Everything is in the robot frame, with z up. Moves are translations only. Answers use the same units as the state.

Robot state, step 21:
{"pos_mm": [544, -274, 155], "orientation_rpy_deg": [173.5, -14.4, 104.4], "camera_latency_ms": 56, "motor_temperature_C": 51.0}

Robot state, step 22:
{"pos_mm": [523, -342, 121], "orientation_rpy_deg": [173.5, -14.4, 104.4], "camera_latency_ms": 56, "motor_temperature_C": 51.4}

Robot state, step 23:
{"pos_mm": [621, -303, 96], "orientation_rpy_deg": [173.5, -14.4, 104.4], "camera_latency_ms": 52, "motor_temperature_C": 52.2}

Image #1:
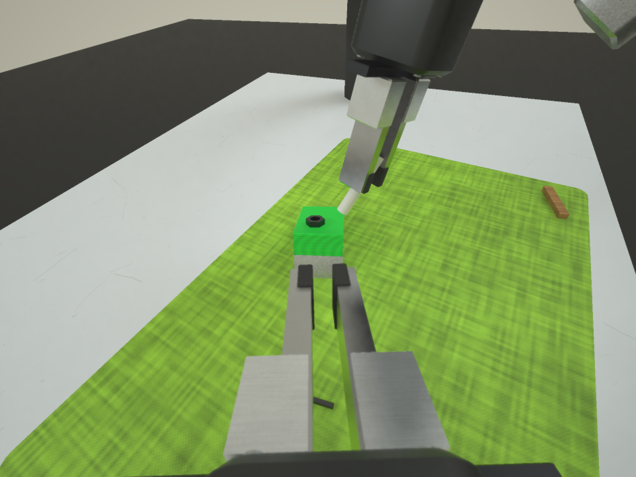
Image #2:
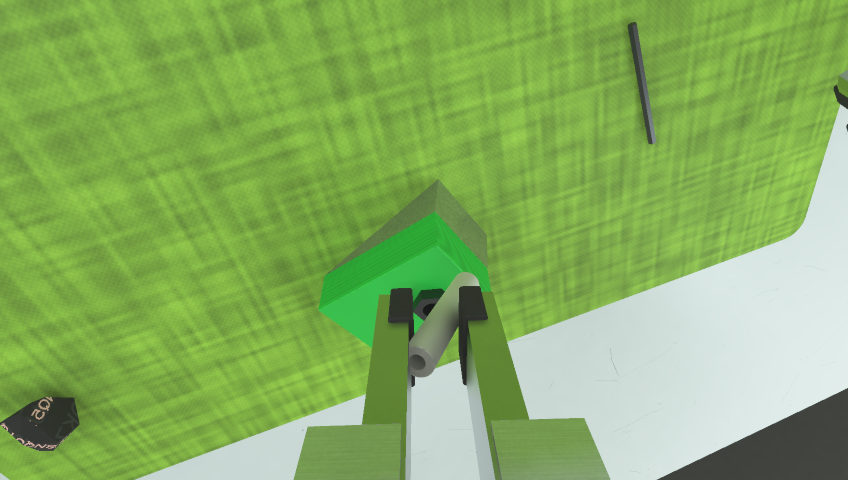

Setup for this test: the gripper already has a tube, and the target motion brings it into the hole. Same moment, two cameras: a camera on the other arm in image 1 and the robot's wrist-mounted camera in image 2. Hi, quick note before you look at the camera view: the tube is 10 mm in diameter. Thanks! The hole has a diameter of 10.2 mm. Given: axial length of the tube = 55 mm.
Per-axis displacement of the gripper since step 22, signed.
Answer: [98, 39, -25]
